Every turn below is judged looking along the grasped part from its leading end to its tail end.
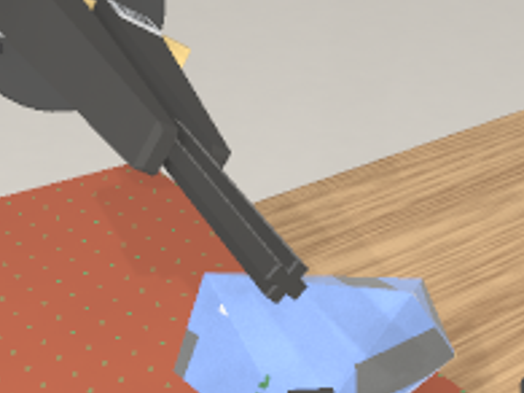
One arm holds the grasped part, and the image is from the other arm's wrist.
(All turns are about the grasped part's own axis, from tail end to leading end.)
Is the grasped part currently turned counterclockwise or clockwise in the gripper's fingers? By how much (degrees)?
clockwise, 14 degrees

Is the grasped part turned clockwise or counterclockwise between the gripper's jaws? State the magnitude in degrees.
clockwise, 14 degrees

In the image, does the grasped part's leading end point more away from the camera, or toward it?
toward
